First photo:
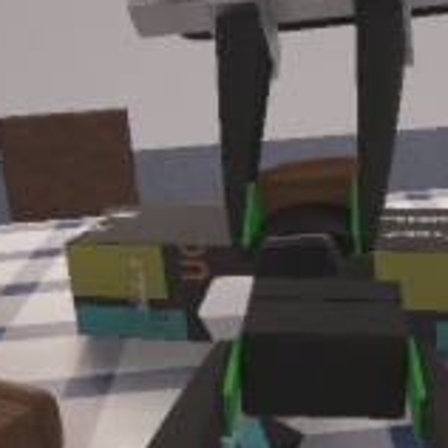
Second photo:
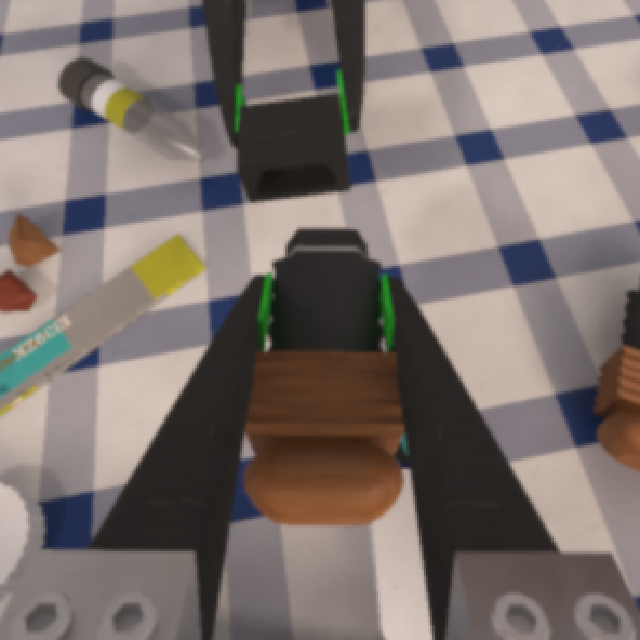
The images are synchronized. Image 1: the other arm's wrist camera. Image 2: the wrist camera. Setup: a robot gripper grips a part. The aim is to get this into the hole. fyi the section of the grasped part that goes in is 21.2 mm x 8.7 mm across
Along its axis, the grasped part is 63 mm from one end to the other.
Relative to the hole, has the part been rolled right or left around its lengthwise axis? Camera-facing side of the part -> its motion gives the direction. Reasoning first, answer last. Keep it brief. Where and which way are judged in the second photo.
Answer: Across its tip, its midline runs from [288, 235] to [365, 236]
Matched to the hole, that would run from [289, 238] to [365, 234]
So it's rolled about 7° right
Final answer: right
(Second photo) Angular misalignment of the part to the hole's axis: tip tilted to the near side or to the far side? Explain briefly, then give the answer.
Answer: If it were straight, the part would be seen about 57° from end-on
It's seen about 61° from end-on
Its tail end leans 61 - 57 = 4° to the far side, so its tip points to the near side
Final answer: near side
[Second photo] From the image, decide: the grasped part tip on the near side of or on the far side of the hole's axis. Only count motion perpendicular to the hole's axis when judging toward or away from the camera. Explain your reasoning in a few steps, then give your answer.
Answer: The second photo: tip at [327, 236], hole at [295, 178]
The first photo: tip at [294, 262], hole at [325, 317]
Let g be the gap along the axis, d the offset away from the second photo's camera, and s the offset to the right in the second photo
s ≈ 7.5 mm
In the second photo it looks 15.1 mm out along the axis: 0.79 g + 0.62 d - 0.02 s = 15.1
In the first photo it looks 12.6 mm out along the axis: 0.46 g - 0.88 d - 0.11 s = 12.6
Solving: g = 22.2 mm, d = -3.7 mm
Final answer: near side
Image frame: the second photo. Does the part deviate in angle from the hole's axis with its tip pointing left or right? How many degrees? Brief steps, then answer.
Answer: Tip at [327, 236]
50 mm back along its center line: [324, 449]
If it were straight, that would be at [343, 445]
The difference has a component of 19.3 px left
At about 4.89 px/mm, that's 19.3 / 4.89 = 3.9 mm
Its tail end leans asin(3.9 / 50) = 4° that way, so its tip points right
Final answer: right, 4°
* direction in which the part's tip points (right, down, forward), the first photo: [-0.10, 0.30, -0.95]
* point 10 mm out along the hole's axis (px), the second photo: [297, 207]
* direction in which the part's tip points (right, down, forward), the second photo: [0.00, -0.81, 0.59]
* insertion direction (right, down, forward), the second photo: [-0.08, -0.77, 0.64]
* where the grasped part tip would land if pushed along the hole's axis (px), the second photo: [321, 169]
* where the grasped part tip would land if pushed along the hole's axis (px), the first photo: [288, 304]
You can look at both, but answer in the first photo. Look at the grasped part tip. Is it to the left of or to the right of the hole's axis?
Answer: left
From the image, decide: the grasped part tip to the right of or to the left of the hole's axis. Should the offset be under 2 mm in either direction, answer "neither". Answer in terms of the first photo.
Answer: left
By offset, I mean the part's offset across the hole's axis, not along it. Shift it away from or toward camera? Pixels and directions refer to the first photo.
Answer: Away
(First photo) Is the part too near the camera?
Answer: Yes
